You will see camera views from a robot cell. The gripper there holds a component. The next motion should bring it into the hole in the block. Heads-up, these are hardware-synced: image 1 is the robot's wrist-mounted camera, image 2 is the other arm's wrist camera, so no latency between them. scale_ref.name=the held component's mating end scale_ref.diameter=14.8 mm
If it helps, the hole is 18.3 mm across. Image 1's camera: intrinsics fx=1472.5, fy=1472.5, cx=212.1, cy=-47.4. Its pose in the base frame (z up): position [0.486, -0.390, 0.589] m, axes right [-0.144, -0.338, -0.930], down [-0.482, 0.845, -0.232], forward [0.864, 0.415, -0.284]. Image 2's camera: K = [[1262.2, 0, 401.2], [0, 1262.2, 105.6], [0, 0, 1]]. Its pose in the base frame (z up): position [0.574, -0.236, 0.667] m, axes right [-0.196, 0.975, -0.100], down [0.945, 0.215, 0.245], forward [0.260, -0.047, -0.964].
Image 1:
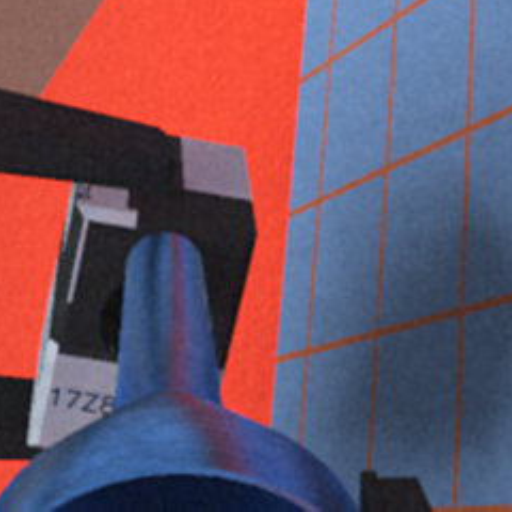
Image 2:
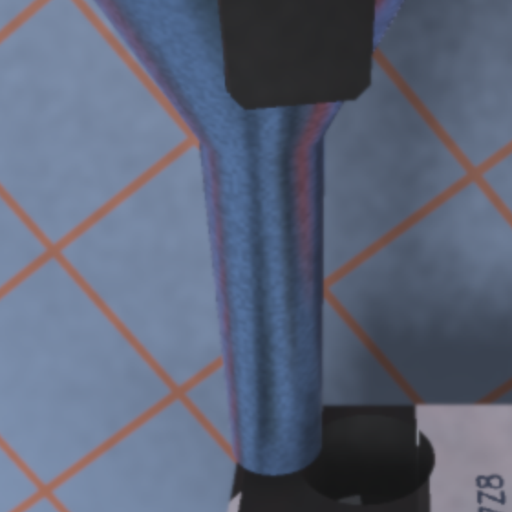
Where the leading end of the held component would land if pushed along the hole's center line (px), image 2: (278, 463)
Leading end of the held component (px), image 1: (164, 267)
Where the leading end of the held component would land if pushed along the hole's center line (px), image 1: (164, 257)
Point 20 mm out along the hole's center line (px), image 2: (365, 332)
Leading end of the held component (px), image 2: (277, 445)

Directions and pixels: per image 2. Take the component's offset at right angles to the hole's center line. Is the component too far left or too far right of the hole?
left

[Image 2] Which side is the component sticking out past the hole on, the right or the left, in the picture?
left
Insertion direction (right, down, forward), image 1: [-0.04, -0.28, 0.96]
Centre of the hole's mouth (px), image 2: (366, 457)
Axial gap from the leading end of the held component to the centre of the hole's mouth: 3.0 mm
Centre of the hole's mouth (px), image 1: (156, 323)
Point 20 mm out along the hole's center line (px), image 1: (157, 394)

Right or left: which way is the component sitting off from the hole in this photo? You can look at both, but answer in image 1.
right
